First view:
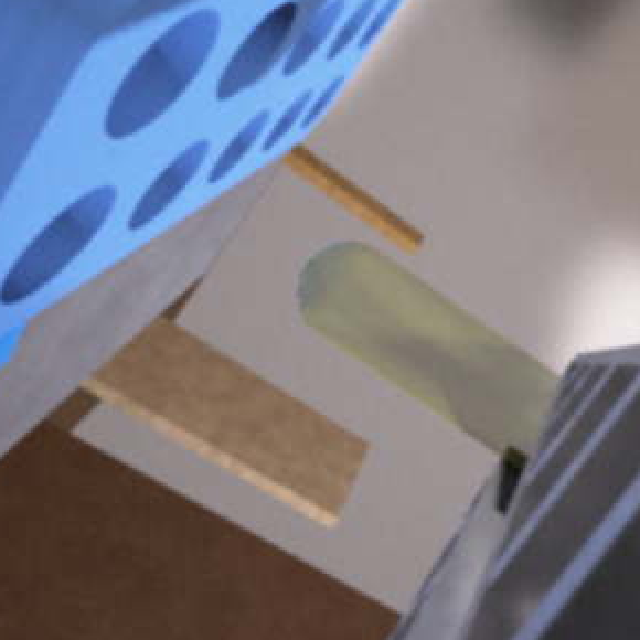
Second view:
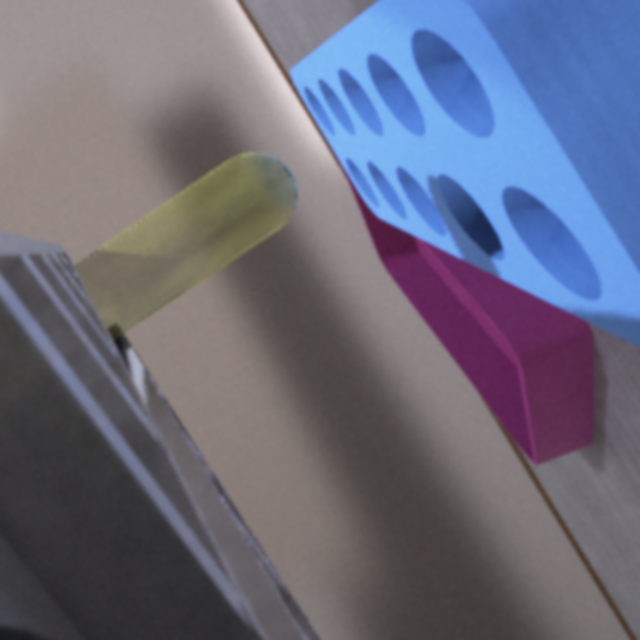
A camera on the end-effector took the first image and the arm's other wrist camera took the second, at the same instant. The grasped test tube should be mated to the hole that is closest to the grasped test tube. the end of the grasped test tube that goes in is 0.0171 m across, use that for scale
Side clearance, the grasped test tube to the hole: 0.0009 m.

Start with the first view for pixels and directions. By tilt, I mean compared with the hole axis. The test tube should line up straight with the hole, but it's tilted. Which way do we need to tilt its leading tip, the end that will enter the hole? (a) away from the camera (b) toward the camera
b

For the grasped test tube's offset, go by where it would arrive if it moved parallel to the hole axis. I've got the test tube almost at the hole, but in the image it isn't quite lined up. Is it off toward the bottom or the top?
top

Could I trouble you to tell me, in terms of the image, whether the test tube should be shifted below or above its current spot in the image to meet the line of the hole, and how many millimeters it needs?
Below, 2 mm

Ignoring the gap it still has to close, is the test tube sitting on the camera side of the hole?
Yes

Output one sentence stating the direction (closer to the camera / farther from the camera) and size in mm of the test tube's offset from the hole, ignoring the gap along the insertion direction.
The test tube is 3 mm closer to the camera.

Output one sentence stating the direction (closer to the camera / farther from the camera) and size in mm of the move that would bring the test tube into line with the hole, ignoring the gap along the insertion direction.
Move it 3 mm farther from the camera.
